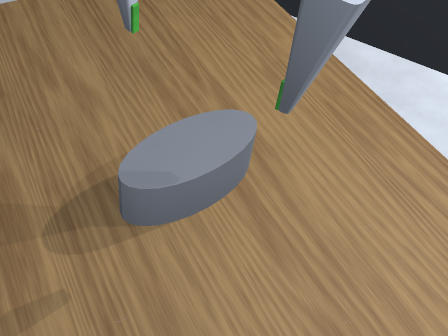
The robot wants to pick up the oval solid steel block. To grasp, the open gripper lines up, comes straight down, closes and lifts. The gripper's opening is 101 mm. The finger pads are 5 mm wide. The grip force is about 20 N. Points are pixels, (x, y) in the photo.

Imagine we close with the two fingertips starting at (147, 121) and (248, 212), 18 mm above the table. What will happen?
It's held firmly, and lifts cleanly.
